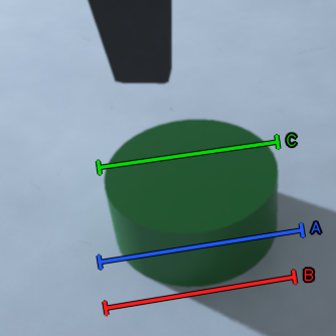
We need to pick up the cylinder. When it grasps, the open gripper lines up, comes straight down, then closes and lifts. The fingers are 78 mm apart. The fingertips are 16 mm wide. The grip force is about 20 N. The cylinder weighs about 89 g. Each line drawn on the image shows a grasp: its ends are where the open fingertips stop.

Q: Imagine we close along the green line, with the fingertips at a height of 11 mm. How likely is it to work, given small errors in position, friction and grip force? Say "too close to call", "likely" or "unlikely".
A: unlikely
